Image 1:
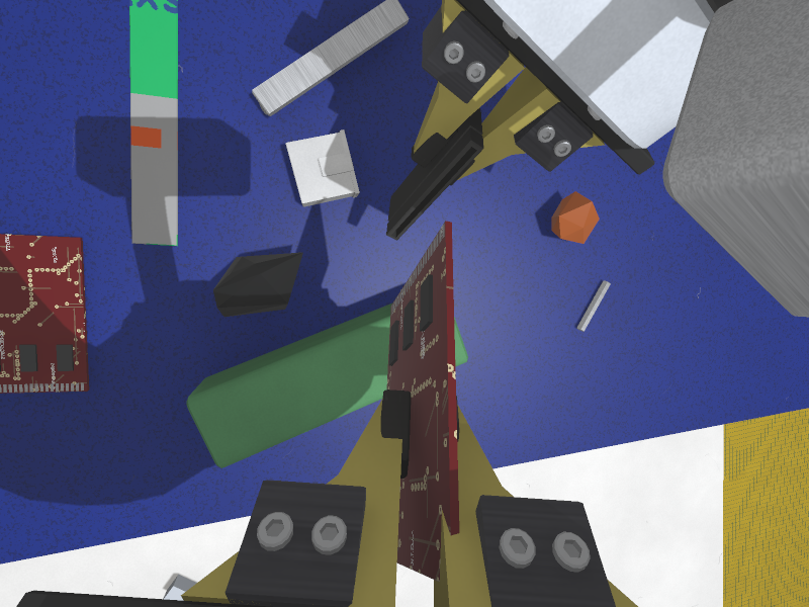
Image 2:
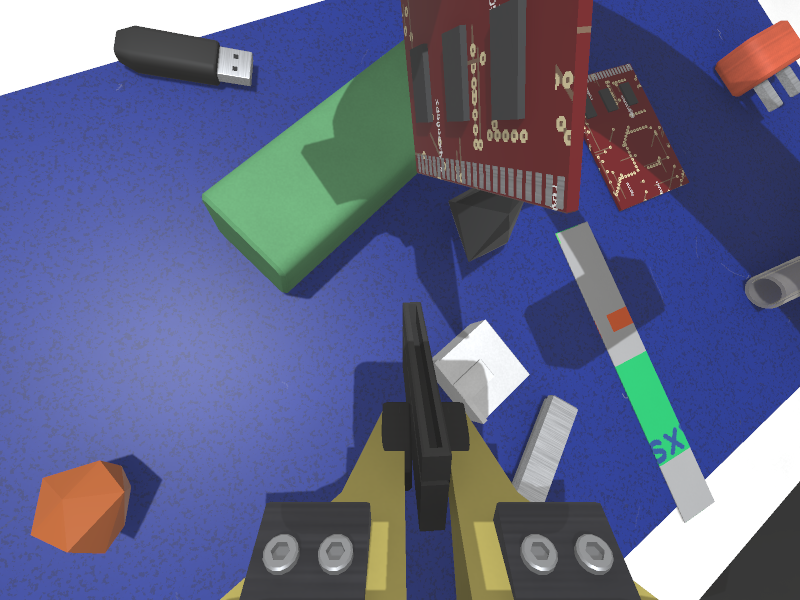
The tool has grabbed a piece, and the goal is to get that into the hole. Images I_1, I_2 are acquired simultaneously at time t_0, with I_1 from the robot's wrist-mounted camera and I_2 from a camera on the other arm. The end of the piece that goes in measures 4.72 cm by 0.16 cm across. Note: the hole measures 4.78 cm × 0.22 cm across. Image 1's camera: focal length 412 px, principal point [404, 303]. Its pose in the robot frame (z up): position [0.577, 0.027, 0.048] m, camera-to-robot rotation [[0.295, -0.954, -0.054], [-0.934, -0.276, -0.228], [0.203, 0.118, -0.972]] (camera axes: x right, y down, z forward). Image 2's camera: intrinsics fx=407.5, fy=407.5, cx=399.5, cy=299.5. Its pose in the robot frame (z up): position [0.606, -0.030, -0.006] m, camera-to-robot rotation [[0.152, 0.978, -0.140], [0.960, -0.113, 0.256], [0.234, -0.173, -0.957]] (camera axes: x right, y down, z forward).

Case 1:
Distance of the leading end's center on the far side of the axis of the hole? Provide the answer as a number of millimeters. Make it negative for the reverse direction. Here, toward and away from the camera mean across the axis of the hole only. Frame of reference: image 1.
-8.2
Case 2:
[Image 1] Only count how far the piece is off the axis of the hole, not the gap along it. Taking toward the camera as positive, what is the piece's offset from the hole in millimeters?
8.2 mm
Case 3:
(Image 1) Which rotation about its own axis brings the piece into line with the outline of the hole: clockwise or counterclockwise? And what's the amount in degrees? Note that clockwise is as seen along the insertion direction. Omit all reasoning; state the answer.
15.5 deg clockwise
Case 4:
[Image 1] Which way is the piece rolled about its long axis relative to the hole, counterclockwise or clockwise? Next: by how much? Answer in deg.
15.5 deg counterclockwise
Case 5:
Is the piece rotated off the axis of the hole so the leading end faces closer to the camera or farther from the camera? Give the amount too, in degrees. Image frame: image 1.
8.4 deg closer
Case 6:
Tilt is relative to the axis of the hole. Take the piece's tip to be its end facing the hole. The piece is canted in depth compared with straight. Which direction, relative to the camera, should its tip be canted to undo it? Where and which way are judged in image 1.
Away from the camera
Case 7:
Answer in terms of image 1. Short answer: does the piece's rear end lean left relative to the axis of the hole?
no
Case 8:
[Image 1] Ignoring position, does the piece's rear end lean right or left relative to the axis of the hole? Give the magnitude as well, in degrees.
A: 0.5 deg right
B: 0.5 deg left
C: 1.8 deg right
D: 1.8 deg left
C
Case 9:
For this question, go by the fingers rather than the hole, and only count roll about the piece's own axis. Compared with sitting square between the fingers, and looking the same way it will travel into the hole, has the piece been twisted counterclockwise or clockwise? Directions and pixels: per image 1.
clockwise
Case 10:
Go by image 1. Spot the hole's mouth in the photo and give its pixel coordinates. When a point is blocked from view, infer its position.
[429, 197]
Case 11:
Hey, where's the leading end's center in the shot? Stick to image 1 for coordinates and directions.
[416, 270]
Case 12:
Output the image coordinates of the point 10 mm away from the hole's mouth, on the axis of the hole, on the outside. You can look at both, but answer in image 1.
[428, 217]
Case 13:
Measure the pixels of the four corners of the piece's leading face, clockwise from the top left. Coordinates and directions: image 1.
[444, 221], [451, 222], [396, 305], [391, 305]
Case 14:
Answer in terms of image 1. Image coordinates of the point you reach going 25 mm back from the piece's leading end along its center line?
[414, 356]
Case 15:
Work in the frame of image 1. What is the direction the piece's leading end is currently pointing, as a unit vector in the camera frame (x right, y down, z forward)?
[0.03, -0.89, 0.45]
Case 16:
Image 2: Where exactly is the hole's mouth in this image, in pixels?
[421, 359]
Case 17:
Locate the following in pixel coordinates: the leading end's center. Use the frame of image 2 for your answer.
[472, 186]
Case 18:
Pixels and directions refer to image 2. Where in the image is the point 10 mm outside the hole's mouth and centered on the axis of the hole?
[422, 322]
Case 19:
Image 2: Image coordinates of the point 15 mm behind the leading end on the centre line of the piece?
[468, 83]
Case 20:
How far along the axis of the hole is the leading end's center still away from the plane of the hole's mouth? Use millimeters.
39.9 mm
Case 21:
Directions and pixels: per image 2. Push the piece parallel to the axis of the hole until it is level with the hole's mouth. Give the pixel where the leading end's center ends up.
[456, 374]
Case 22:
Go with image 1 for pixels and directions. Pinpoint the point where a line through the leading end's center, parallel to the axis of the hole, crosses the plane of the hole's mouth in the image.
[421, 178]
